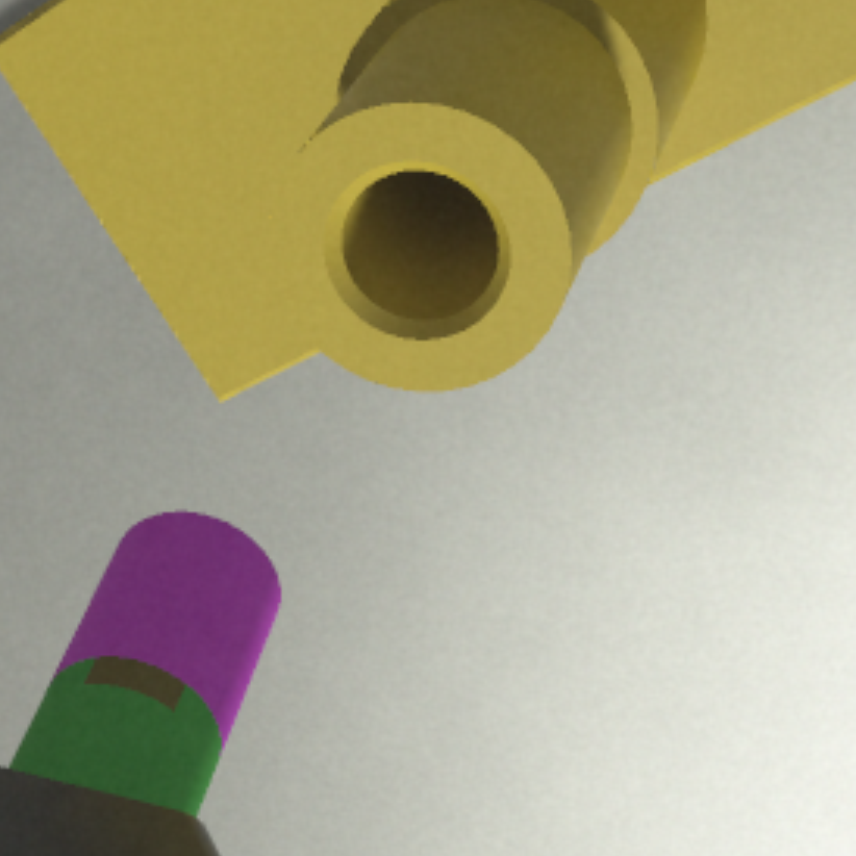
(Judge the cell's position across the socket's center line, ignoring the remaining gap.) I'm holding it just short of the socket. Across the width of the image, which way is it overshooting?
To the left.
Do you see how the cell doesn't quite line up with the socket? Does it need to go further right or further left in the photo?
It needs to go further right.
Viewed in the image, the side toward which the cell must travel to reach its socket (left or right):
Right
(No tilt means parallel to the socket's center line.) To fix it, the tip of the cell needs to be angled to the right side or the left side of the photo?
It needs to be angled to the right side.
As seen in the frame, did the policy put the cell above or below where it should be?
Below
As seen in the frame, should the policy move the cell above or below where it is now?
Above
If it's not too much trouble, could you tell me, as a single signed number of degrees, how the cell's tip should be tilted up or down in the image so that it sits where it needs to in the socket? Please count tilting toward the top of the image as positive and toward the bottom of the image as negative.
-7°
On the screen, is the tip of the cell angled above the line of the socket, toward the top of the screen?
Yes
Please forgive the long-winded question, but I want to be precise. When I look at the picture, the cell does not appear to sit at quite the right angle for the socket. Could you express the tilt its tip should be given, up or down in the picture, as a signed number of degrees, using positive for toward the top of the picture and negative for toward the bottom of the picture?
-7°
